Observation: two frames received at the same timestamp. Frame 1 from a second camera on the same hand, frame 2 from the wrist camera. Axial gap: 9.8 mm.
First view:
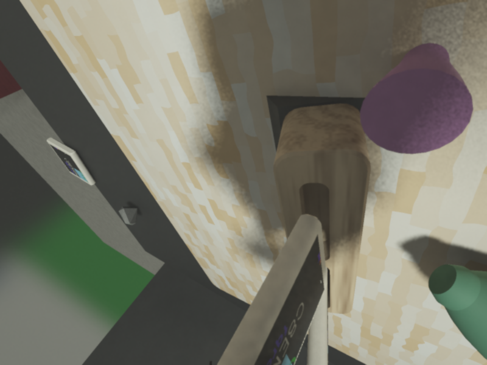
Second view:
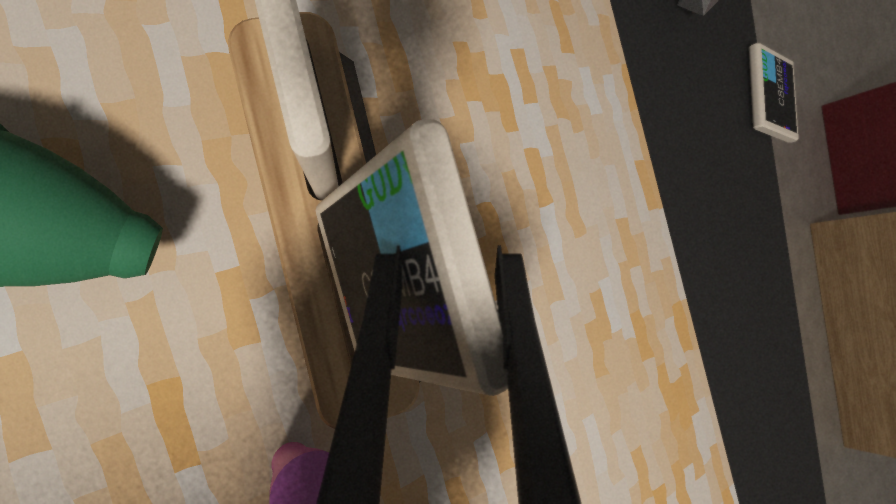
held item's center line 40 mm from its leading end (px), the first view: (273, 343)
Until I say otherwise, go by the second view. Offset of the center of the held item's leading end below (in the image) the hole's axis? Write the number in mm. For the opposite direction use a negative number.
-4.1
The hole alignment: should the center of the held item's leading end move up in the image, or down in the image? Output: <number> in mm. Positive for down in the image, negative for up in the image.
+4.1
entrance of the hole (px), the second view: (352, 296)
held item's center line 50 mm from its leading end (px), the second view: (422, 266)
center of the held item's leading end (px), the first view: (316, 252)
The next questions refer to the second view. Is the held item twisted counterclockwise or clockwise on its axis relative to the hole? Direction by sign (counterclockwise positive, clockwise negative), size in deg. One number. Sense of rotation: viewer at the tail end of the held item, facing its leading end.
+2
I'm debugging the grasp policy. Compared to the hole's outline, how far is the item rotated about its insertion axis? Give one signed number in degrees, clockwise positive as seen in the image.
-2°
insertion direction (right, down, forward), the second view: [-0.20, 0.04, 0.98]
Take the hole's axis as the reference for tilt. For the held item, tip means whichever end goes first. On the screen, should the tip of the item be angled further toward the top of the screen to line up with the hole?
Yes
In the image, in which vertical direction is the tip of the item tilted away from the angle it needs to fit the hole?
Down
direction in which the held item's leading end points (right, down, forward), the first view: [0.53, -0.67, 0.53]
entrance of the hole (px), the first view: (316, 228)
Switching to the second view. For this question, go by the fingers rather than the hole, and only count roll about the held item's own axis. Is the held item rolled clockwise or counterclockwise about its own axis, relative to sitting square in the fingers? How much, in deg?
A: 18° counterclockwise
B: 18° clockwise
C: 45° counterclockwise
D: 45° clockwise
A
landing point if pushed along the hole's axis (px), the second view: (348, 283)
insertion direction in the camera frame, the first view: [0.23, -0.68, 0.69]
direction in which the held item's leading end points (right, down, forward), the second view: [-0.51, 0.14, 0.85]
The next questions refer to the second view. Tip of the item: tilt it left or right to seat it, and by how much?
Right by 19°
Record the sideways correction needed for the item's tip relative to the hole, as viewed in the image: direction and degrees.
Right, 19°
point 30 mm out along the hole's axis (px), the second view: (351, 302)
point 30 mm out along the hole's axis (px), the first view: (314, 293)
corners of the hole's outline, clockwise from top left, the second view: (314, 216), (349, 209), (389, 373), (355, 383)
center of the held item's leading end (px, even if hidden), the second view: (348, 284)
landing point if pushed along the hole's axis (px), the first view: (316, 233)
